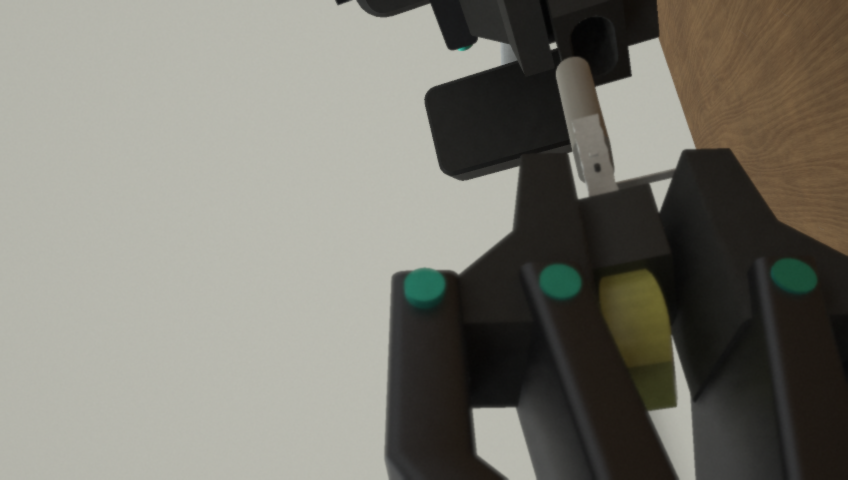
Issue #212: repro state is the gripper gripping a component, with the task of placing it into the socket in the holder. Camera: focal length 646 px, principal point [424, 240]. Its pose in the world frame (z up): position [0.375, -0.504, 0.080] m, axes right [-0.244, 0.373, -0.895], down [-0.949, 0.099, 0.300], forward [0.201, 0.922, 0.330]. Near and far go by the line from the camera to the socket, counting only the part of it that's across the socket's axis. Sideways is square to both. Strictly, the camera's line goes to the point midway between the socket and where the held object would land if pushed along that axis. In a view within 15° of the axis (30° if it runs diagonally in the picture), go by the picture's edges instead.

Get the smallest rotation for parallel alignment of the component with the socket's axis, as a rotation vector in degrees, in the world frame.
[1, -1, 0]
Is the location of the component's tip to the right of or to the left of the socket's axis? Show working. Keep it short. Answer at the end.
Tip at [574, 82], socket at [594, 48]
Gap along the axis ≈ 8.0 mm
Pushed straight in, it lands at [567, 56]
Its miss has a component of 27.7 px to the left
Scale that way ≈ 5.44 px/mm
Offset = 27.7 / 5.44 = 5.1 mm
So: left
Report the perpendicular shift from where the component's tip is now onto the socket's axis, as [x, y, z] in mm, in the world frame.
[-0.3, 0.5, -5.1]
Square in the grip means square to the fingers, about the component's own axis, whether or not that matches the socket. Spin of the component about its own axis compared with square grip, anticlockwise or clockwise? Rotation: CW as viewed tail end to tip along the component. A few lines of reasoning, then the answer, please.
Across its tip, its midline runs from [559, 86] to [590, 77]
Square in the fingers, that would run from [559, 82] to [590, 81]
So it's rolled about 17° anticlockwise
So: anticlockwise
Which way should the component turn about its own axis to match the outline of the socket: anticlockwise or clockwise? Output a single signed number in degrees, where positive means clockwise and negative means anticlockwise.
0
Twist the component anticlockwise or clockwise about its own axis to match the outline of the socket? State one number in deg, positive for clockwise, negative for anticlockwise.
0
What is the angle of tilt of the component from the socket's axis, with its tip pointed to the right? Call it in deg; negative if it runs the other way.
+1
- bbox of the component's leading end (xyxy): [556, 57, 592, 105]
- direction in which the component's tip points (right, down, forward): [-0.01, -0.77, 0.63]
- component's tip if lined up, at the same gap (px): [602, 74]
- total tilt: 1°
